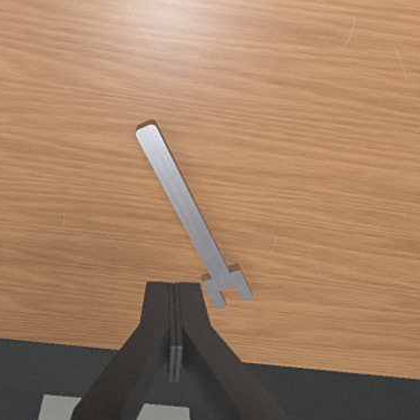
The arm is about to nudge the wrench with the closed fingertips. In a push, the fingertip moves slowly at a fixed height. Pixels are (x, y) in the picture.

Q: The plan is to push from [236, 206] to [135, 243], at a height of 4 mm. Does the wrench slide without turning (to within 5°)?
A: No
